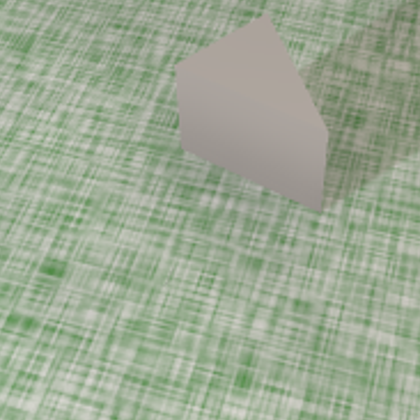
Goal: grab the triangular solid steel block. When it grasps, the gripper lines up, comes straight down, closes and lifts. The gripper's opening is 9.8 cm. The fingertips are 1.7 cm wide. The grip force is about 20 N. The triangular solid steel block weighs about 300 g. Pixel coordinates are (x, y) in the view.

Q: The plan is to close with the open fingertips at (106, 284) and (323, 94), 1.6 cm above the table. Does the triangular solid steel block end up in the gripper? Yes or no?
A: Yes
